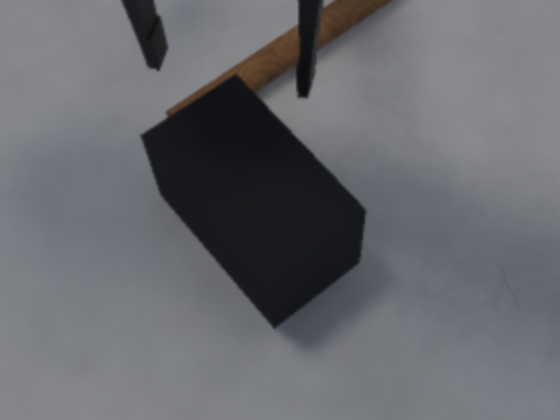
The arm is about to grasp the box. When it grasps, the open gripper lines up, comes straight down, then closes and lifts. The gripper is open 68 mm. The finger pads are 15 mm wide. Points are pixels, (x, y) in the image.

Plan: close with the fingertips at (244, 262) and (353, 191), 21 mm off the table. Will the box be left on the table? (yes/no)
yes
